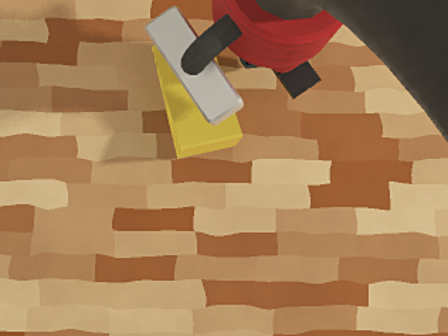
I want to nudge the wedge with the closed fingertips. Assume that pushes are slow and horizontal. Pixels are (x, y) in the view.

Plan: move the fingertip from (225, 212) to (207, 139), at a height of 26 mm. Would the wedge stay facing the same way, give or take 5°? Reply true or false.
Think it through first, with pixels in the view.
In the view, it goes mostly up.
The center of mass is at (198, 108).
The push's line passes through the center of mass.
Pushing up, through the center of mass, slides it with almost no turn.
Answer: true
